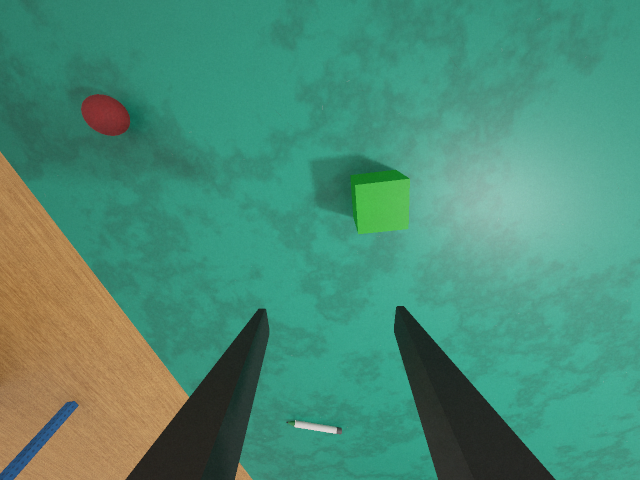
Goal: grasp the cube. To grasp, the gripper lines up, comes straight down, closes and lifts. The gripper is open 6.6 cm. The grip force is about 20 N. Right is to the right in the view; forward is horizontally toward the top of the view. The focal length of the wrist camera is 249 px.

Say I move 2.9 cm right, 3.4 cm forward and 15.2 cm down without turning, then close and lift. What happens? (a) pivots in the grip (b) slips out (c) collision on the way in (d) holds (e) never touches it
c
